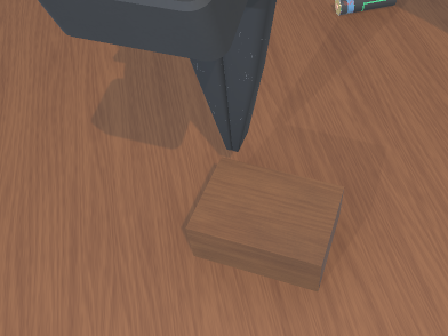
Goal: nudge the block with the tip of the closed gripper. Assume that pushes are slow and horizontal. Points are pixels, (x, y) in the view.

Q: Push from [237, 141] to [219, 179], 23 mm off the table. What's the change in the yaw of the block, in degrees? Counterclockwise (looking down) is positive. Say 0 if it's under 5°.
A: 20
